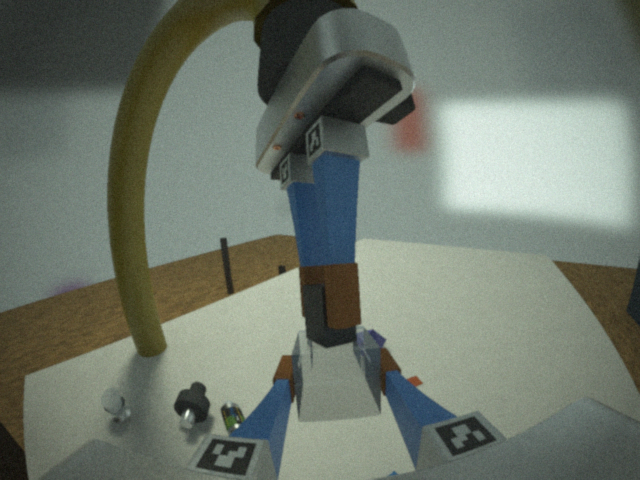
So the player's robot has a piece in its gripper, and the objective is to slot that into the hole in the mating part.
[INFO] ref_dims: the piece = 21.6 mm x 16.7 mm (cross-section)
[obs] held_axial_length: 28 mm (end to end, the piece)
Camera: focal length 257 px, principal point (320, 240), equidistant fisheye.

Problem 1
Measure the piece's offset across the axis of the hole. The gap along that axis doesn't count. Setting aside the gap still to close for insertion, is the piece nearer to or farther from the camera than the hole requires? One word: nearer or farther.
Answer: nearer
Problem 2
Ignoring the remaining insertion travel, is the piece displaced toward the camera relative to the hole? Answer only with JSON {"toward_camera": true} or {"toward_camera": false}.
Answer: {"toward_camera": true}
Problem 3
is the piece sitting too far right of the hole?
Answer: no
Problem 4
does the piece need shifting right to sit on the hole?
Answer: yes
